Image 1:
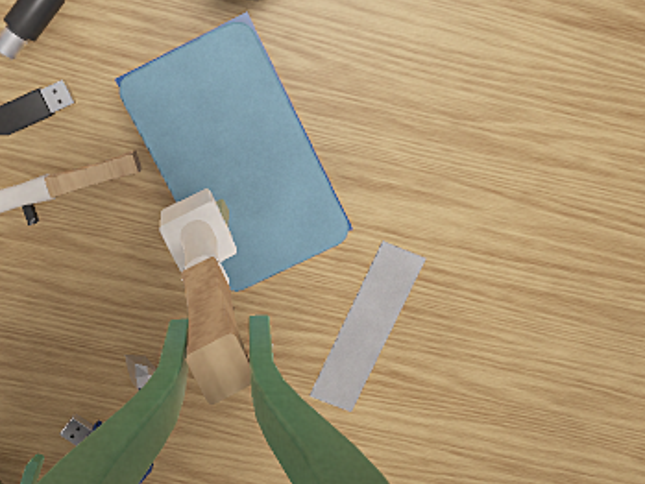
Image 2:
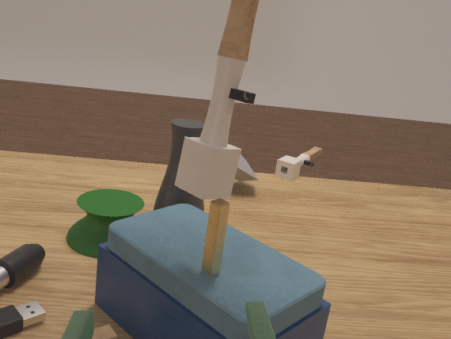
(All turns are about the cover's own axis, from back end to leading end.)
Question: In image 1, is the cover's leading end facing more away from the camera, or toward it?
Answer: away

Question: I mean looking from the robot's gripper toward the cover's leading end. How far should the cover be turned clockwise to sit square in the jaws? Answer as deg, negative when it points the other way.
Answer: 22

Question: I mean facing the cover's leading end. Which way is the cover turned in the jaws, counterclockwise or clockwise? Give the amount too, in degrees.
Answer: 22° clockwise

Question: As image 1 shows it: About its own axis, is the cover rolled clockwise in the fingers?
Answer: no
